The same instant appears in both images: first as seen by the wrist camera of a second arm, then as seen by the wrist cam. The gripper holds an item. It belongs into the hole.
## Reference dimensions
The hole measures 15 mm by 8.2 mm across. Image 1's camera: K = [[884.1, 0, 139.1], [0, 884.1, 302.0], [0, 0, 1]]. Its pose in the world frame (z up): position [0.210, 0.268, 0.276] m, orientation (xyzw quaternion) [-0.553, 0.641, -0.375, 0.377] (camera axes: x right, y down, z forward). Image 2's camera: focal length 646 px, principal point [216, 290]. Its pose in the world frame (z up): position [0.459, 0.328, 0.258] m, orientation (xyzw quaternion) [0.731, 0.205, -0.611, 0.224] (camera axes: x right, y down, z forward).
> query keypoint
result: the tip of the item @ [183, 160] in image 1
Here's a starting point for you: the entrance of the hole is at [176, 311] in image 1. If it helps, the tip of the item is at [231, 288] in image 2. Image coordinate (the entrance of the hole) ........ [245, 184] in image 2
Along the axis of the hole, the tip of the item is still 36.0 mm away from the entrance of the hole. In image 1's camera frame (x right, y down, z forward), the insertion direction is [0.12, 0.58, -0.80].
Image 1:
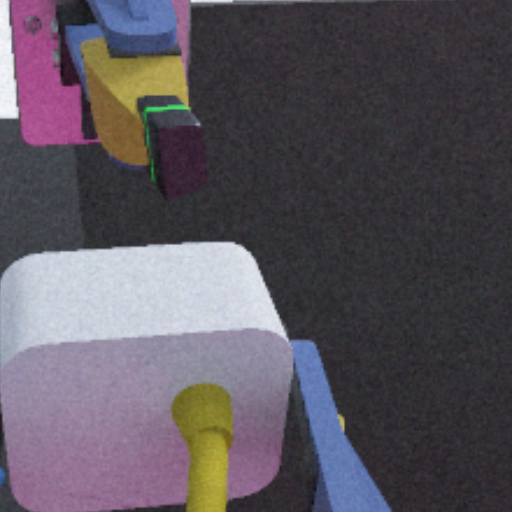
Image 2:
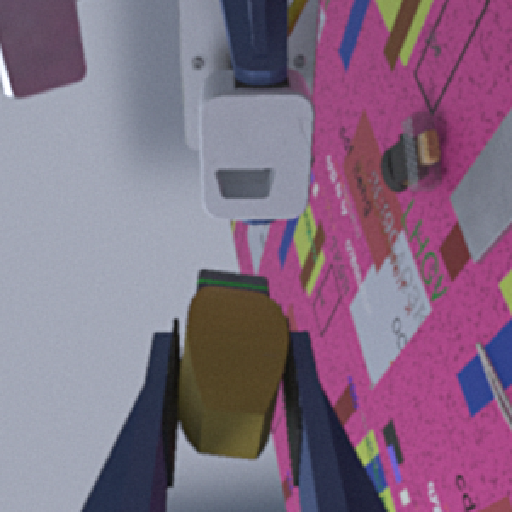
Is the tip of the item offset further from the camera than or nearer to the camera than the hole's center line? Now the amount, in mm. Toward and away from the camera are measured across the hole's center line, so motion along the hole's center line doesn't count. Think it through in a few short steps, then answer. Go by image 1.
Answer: Image 1: tip at [183, 160], hole at [176, 311]
Image 2: tip at [231, 288], hole at [245, 184]
Let g be the gap along the axis, d the offset away from image 1's camera, and s the offset to the right in image 1
s ≈ 7.7 mm
In image 1 it looks 23.8 mm out along the axis: 0.61 g - 0.79 d + 0.04 s = 23.8
In image 2 it looks -4.3 mm across the axis (right is positive): 0.94 d - 0.33 s = -4.3
Solving: g = 36.1 mm, d = -1.9 mm
Final answer: Nearer, 1.9 mm
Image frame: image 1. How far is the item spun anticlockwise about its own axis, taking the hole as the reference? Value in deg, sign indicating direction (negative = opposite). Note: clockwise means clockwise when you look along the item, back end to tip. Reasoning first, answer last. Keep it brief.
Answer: Across its tip, its midline runs from [162, 166] to [205, 155]
Matched to the hole, that would run from [162, 163] to [205, 157]
So it's rolled about 8° clockwise
Final answer: -8
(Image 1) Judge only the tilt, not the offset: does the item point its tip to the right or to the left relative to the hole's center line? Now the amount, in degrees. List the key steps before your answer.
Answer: Tip at [183, 160]
30 mm back along its center line: [133, 91]
If it were straight, that would be at [158, 90]
The difference has a component of 24.1 px to the left
At about 5.23 px/mm, that's 24.1 / 5.23 = 4.6 mm
Its back end leans asin(4.6 / 30) = 9° that way, so its tip points to the right
Final answer: Right, 9°
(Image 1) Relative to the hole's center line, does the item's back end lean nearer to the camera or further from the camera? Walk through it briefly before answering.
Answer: Tip at [183, 160]
30 mm back along its center line: [133, 91]
If it were straight, that would be at [158, 90]
The difference has a component of 7.8 px nearer to the camera
At about 4.9 px/mm, that's 7.8 / 4.9 = 1.6 mm
Its back end leans asin(1.6 / 30) = 3° that way, so its tip points further from the camera
Final answer: Nearer
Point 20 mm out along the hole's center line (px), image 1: [155, 234]
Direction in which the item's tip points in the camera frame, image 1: [0.28, 0.57, -0.77]
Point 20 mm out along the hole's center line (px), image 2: [247, 222]
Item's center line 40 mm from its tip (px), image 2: [230, 398]
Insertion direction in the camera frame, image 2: [0.01, -0.57, 0.82]
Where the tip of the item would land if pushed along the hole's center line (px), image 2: [230, 208]
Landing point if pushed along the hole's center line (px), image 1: [228, 284]
